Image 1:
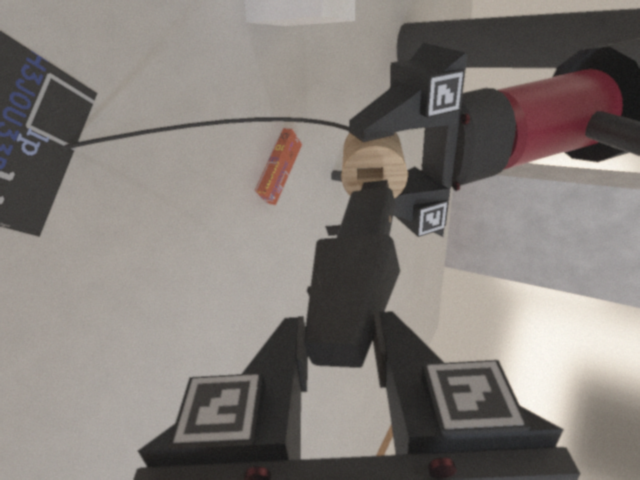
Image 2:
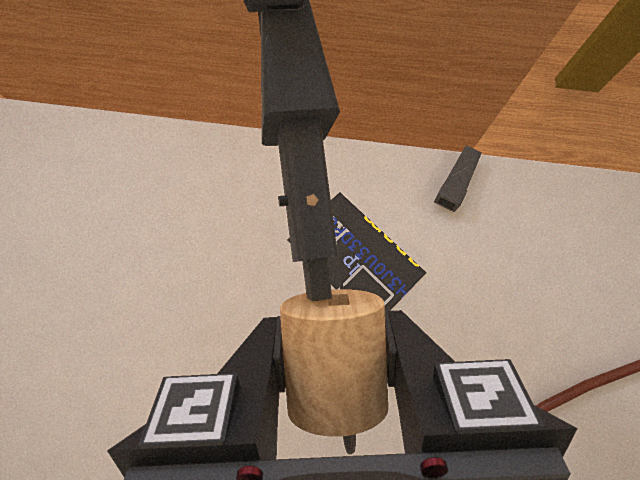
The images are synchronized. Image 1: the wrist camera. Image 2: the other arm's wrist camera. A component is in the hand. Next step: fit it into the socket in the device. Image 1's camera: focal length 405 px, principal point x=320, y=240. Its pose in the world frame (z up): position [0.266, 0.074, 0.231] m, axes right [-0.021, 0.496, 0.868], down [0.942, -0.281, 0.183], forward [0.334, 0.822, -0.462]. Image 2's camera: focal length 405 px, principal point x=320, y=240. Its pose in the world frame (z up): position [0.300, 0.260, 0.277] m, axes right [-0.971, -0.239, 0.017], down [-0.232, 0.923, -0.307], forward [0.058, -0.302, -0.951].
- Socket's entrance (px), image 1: x=370, y=173
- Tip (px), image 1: x=376, y=185
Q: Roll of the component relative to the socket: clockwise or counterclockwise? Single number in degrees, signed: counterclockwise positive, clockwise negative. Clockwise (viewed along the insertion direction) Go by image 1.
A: 11
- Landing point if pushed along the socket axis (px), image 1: x=376, y=184
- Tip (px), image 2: x=319, y=298
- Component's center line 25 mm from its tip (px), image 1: x=367, y=219
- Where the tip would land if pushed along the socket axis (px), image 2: x=319, y=303
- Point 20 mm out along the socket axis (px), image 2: x=334, y=229
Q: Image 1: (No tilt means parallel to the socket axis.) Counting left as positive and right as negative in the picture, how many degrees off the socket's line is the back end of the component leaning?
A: 10°
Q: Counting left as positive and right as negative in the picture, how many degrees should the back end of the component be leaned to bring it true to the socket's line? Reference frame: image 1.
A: -10°
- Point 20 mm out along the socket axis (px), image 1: x=371, y=196
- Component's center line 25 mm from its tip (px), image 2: x=307, y=209
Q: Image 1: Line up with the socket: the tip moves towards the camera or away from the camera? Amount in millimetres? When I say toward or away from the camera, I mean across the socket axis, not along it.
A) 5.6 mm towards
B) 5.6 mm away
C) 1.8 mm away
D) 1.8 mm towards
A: A
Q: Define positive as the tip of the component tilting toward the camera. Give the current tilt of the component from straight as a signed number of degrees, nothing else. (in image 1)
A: 3
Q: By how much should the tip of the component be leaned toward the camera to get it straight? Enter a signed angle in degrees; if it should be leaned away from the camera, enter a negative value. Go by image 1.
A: -3°
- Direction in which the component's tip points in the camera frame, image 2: [0.13, 0.99, -0.06]
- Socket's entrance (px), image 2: x=338, y=299
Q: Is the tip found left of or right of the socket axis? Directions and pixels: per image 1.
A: Right
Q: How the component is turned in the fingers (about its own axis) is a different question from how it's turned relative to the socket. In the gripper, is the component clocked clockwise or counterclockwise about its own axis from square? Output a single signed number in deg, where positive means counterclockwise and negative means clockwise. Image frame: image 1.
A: 12
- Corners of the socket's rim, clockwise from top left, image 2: x=328, y=294, x=347, y=293, x=350, y=304, x=328, y=305
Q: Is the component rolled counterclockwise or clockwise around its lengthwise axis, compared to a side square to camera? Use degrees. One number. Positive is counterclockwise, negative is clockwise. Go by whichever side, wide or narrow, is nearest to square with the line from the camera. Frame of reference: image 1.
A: 23
